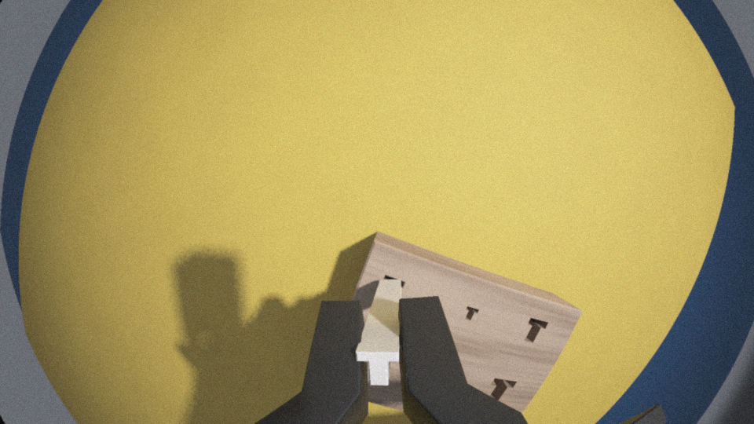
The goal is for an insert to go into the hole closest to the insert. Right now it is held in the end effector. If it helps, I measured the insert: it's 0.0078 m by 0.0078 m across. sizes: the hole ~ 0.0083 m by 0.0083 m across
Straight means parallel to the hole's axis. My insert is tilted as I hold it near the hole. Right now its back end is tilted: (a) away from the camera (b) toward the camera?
b
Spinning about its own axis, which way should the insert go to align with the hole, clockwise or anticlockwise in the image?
It should go clockwise.
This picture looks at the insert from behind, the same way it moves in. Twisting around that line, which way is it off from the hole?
Counterclockwise.
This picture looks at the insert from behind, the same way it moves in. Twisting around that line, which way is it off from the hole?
Counterclockwise.
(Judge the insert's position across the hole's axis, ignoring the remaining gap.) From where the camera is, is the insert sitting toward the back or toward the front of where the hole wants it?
front
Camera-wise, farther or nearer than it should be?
Nearer
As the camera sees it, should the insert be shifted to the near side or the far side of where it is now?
the far side
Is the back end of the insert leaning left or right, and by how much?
Left, 2.5°
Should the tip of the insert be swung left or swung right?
It should be swung left.
